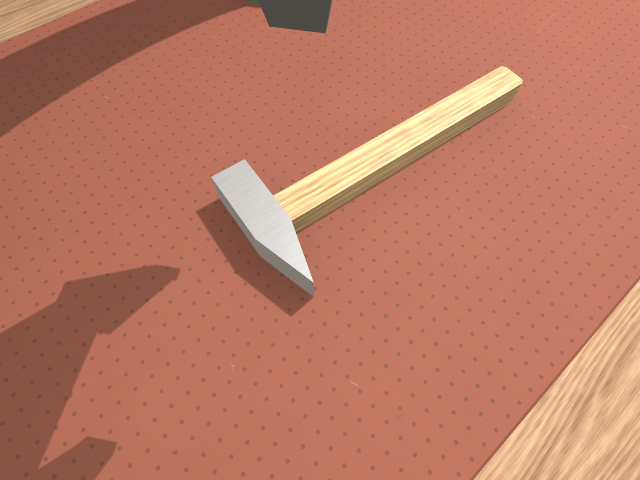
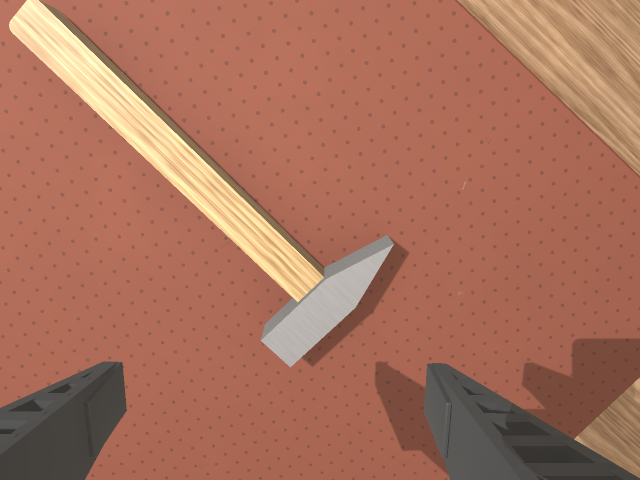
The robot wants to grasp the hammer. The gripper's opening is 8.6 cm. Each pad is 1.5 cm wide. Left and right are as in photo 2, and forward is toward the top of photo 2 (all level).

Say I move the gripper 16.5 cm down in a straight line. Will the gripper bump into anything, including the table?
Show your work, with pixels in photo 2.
Path of the gripper's tip: (275, 386) to (296, 248)
Height above the table: 18.2 cm to 1.6 cm
After 15.5 cm, a finger hits the hammer at (365, 264).
Answer: Yes
